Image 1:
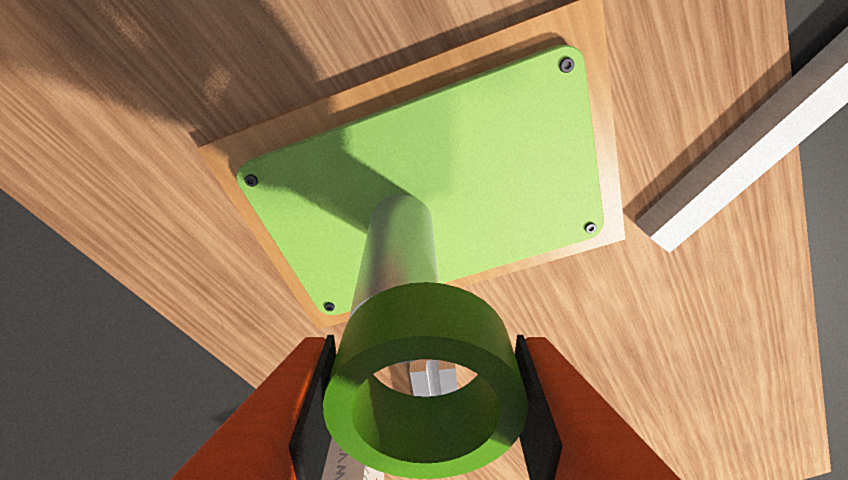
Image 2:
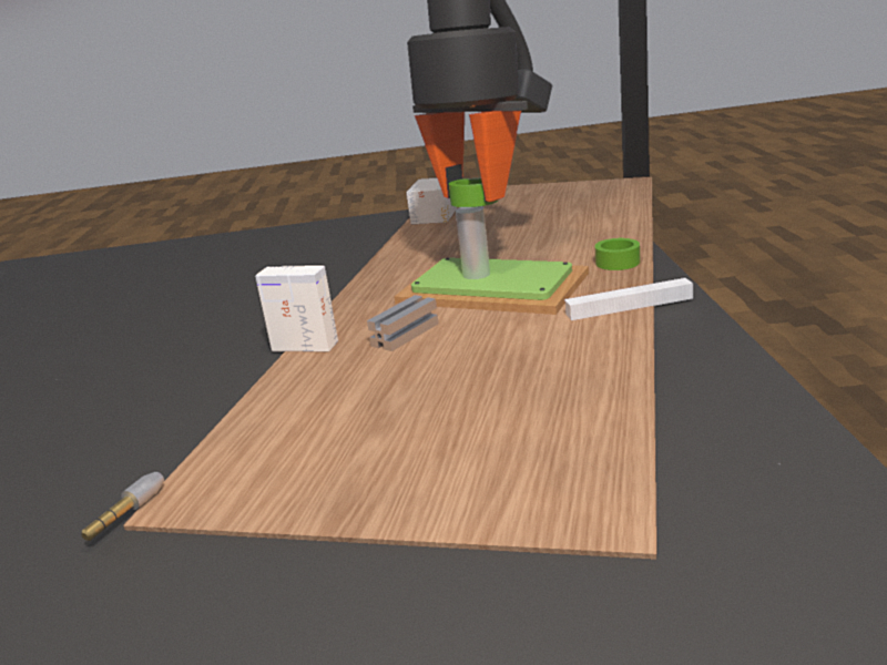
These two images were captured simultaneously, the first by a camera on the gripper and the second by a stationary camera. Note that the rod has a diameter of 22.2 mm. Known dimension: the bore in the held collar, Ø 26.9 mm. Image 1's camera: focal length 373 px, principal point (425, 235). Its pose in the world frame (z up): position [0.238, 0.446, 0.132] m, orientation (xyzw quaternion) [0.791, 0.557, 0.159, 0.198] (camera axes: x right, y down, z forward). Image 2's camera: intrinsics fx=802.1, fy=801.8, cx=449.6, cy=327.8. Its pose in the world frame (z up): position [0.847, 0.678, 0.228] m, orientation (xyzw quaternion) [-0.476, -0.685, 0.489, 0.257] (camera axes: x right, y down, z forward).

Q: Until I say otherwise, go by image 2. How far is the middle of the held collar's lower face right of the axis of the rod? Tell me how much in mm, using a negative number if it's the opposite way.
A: 4.3
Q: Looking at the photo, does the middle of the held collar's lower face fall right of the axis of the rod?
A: yes
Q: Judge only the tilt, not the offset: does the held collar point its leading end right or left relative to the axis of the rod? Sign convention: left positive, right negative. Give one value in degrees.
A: 1
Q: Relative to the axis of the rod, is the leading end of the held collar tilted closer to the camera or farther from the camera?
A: closer
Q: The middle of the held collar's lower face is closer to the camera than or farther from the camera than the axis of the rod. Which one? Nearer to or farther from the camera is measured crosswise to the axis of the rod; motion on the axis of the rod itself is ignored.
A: closer
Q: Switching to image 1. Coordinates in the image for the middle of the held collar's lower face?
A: (425, 352)
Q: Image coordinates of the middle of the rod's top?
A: (395, 330)
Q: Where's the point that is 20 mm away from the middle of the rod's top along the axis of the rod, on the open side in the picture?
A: (391, 406)
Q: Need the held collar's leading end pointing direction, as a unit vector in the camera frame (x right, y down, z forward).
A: [0.00, -0.43, 0.90]
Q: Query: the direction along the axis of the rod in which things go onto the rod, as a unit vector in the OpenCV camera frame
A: [-0.03, -0.49, 0.87]
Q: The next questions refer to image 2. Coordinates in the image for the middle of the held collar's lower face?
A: (474, 202)
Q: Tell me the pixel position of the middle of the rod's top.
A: (469, 209)
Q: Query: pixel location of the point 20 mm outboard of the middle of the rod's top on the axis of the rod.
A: (466, 184)
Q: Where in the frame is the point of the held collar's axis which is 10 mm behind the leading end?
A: (473, 189)
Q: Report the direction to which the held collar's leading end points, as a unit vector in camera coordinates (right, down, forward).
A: [0.09, 0.94, 0.33]
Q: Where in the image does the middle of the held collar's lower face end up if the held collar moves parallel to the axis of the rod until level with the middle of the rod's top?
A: (475, 210)
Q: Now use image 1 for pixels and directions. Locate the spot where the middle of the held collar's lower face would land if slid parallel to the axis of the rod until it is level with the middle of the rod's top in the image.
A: (424, 332)
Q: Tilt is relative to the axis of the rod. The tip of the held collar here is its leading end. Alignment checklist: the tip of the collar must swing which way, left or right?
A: left
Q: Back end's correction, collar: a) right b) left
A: a
